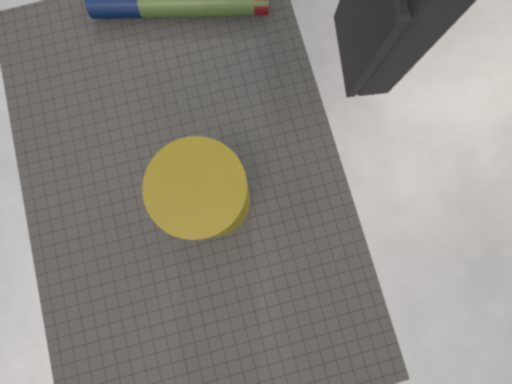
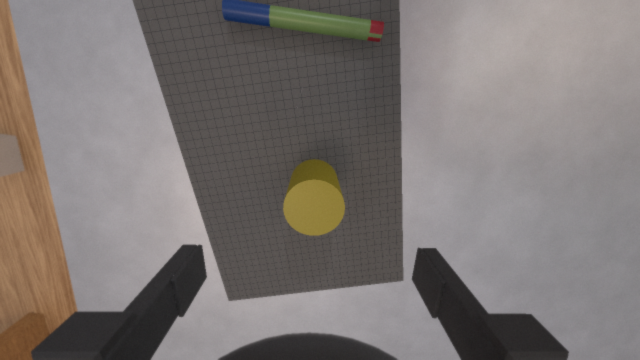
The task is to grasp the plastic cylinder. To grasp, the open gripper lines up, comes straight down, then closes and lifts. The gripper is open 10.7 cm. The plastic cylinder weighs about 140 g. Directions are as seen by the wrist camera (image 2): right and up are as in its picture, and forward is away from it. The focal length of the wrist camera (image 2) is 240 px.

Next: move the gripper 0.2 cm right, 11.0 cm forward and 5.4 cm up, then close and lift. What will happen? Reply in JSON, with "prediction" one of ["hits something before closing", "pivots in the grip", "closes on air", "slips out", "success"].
{"prediction": "slips out"}
